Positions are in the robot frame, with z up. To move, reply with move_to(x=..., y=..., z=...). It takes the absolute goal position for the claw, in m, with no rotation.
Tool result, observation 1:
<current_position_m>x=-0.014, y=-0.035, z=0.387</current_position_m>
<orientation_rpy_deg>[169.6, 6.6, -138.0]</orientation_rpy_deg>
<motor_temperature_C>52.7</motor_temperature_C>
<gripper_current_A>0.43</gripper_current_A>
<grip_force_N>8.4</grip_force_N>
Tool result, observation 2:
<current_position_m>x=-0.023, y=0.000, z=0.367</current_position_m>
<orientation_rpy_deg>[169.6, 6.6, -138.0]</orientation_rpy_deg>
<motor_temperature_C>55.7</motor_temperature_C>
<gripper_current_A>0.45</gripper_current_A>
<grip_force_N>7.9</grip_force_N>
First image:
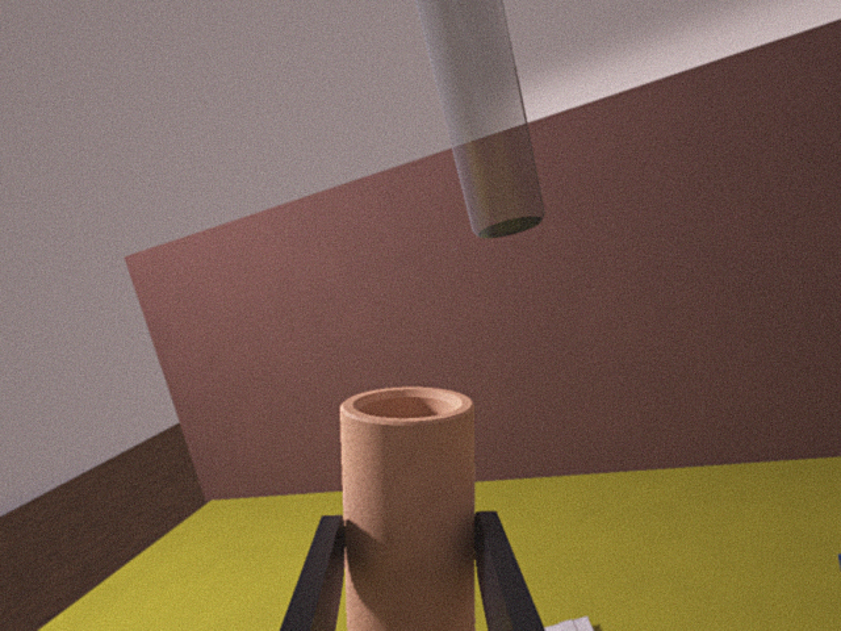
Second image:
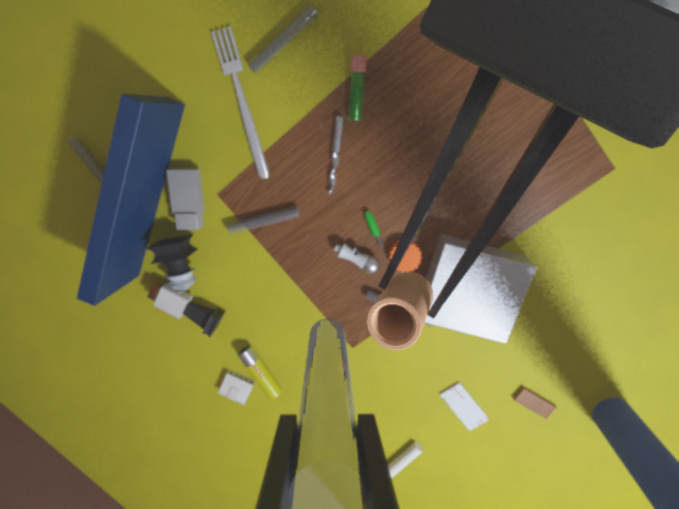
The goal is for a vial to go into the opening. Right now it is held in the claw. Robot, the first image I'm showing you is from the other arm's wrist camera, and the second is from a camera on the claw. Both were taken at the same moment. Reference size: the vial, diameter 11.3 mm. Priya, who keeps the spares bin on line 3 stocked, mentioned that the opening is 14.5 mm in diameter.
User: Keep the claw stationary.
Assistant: move_to(x=-0.023, y=0.000, z=0.367)
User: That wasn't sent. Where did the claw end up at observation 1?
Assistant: x=-0.014, y=-0.035, z=0.387
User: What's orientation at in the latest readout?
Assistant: [169.6, 6.6, -138.0]
